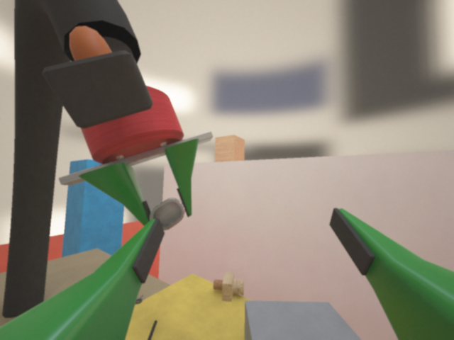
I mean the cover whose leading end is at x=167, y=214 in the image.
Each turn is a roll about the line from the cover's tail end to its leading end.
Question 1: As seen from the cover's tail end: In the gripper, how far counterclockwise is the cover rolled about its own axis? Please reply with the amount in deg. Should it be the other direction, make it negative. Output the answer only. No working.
-12

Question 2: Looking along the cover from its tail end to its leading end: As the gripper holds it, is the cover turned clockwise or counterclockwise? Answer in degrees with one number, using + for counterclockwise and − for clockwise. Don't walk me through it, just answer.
-12

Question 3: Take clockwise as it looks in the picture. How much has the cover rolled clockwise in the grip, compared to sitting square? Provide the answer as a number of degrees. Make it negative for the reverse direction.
-12
